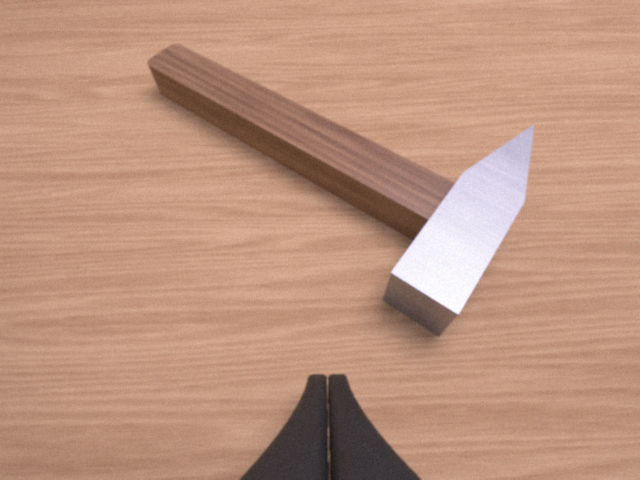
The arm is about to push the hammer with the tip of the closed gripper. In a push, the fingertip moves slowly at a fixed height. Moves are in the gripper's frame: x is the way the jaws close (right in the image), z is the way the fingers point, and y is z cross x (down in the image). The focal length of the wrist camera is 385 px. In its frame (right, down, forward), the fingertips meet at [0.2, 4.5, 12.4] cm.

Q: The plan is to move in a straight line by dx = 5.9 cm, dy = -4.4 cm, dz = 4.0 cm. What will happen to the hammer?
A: It slides, and turns counterclockwise by about 25° (seen from above).

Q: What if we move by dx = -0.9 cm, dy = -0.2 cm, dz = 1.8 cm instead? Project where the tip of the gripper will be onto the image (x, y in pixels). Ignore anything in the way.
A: [303, 348]
